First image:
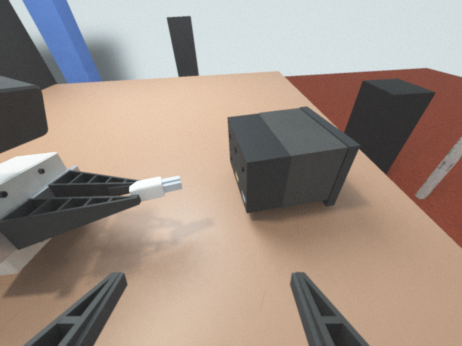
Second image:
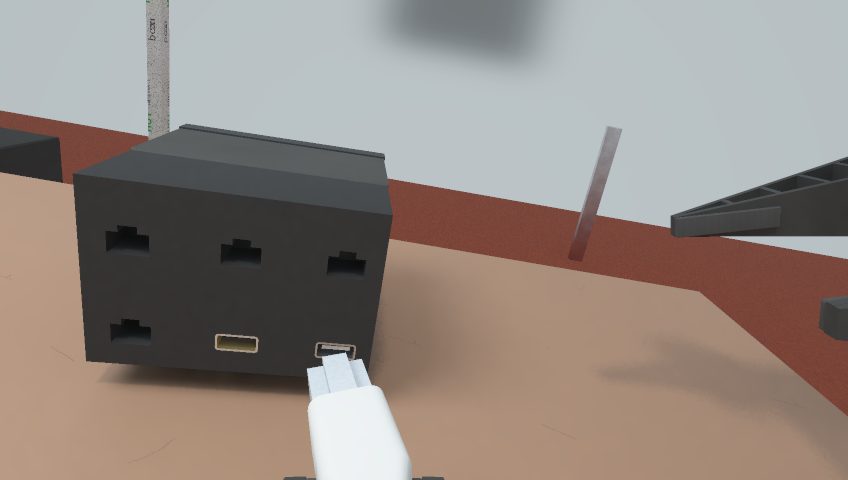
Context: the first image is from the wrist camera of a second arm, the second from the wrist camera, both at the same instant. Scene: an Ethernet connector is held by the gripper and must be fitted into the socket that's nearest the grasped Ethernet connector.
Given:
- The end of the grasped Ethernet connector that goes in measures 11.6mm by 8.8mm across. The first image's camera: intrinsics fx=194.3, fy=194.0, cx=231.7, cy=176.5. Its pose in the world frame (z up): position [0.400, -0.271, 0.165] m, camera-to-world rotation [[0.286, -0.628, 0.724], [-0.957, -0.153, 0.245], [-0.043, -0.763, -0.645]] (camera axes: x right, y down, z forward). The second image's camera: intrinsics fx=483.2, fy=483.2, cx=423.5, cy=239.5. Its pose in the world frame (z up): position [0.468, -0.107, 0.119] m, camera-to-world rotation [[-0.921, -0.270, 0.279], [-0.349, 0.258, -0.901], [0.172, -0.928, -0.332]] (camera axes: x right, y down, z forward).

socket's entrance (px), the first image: (243, 172)
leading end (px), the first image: (180, 182)
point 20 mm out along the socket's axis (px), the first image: (221, 175)
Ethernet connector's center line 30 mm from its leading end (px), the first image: (144, 190)
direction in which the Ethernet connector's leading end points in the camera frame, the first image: [0.93, -0.21, 0.31]
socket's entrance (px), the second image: (346, 268)
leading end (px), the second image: (335, 376)
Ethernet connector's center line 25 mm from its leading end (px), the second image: (357, 457)
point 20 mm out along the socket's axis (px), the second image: (344, 296)
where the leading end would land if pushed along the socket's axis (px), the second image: (344, 269)
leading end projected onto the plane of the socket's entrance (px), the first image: (243, 172)
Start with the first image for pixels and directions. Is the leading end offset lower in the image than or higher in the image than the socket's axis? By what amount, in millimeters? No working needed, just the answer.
lower, 0.2 mm
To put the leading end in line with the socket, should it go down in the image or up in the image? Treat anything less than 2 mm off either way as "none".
none
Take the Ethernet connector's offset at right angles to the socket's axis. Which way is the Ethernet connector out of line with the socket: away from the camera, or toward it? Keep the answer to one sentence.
It is out of line away from the camera.
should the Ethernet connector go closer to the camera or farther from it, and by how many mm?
closer to the camera, 0.7 mm
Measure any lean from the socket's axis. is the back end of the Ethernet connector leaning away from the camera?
no
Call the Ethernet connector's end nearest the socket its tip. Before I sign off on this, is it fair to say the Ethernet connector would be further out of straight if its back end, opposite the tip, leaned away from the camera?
No
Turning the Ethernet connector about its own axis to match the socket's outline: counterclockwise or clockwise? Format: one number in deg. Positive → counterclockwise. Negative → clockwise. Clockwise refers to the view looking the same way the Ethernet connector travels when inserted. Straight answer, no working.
-10
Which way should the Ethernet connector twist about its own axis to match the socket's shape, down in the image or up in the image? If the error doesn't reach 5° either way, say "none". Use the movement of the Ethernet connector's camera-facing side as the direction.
down
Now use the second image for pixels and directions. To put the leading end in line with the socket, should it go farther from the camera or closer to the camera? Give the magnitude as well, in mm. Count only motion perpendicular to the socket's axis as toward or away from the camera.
closer, 0.6 mm
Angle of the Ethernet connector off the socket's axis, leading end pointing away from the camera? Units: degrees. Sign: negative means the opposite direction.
4
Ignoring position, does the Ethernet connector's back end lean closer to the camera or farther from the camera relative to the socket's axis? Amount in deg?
closer, 4°
